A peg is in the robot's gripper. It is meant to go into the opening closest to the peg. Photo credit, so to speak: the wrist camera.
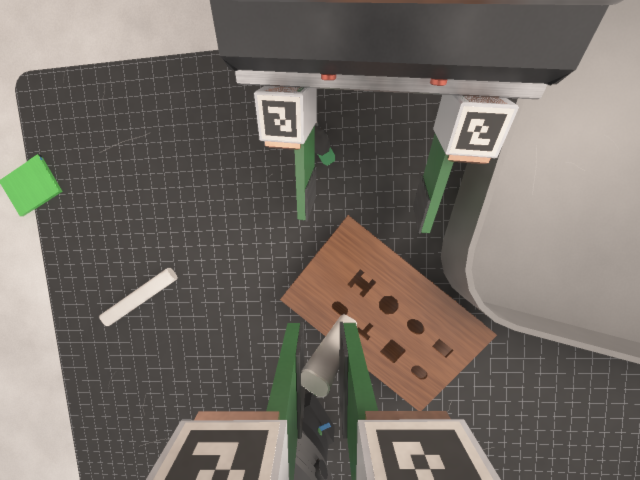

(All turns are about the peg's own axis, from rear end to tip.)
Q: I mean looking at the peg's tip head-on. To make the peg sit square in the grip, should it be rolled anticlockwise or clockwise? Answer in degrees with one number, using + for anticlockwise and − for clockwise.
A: -27.3

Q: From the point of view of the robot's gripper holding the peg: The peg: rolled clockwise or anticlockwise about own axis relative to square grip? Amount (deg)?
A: Clockwise, 27.3°

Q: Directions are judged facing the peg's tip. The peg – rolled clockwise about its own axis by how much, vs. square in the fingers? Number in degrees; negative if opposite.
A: -27.3
